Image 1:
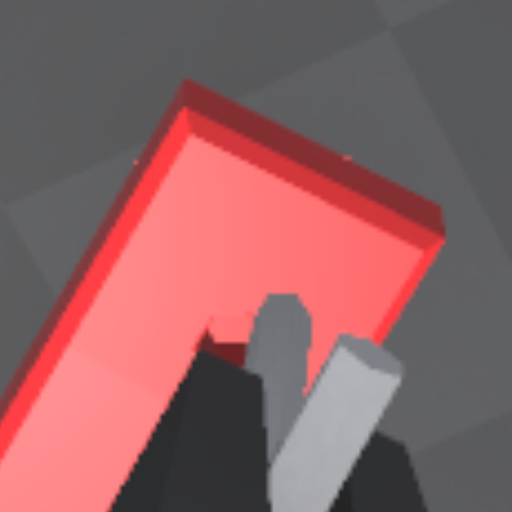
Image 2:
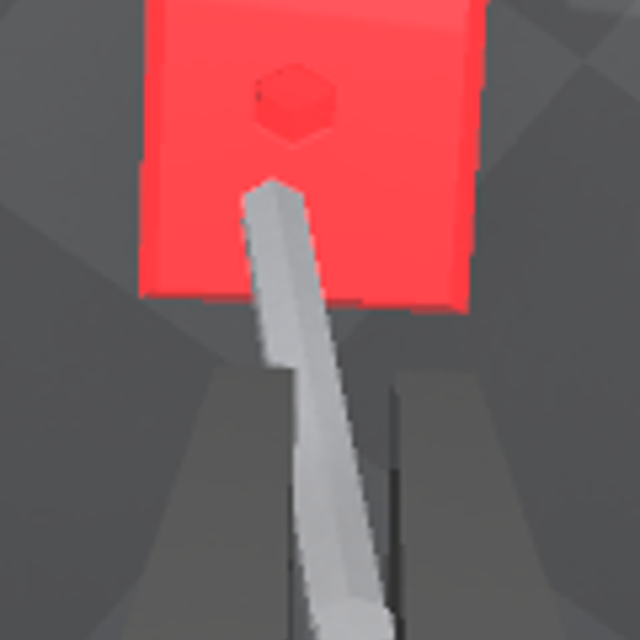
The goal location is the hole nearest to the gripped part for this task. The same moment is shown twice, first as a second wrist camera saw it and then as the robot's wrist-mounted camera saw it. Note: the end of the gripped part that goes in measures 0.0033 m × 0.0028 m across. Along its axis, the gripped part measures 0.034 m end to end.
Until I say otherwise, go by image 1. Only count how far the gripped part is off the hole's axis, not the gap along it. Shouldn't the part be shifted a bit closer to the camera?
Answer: No
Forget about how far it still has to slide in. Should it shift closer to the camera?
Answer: No
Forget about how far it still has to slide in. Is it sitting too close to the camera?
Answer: Yes
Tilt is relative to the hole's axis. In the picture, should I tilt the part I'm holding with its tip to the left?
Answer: Yes
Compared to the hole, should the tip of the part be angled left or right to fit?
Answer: Left.
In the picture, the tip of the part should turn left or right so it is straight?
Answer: left
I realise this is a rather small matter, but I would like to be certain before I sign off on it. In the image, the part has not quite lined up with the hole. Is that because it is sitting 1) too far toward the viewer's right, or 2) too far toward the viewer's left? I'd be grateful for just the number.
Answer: 1
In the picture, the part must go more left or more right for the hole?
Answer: More left
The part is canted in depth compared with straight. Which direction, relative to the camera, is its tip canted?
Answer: Away from the camera
